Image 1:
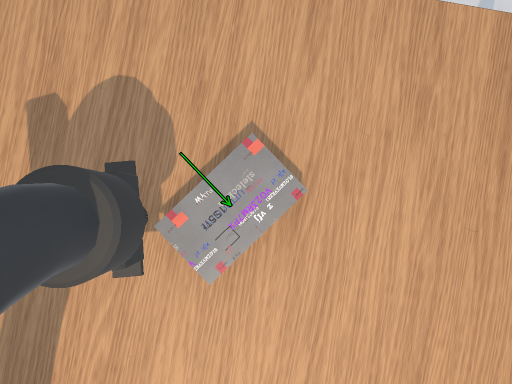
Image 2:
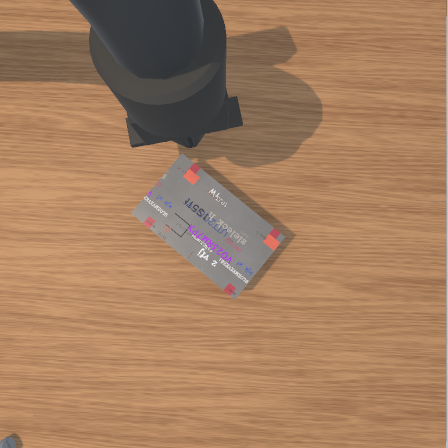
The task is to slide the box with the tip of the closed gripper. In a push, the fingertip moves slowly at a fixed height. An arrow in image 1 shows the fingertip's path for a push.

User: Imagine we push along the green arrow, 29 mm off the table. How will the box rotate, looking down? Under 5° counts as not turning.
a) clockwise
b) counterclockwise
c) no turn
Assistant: c
